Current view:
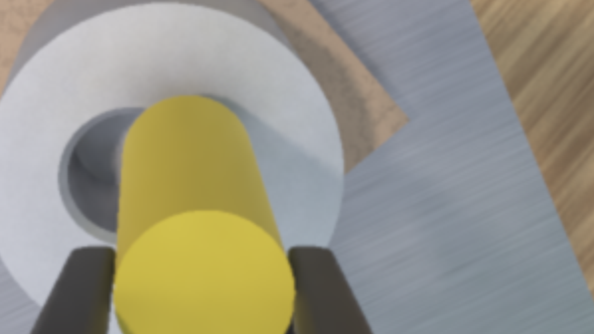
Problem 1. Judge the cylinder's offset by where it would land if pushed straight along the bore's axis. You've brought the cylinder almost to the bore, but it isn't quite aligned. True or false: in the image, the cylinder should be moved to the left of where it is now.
True
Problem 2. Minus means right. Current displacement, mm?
-11.0 mm
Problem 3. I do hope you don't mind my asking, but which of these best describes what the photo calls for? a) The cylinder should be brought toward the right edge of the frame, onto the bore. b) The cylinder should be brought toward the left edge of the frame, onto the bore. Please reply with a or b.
b
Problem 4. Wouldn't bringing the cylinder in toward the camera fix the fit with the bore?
No
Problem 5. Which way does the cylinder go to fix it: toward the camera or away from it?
Away from the camera, 6.3 mm.
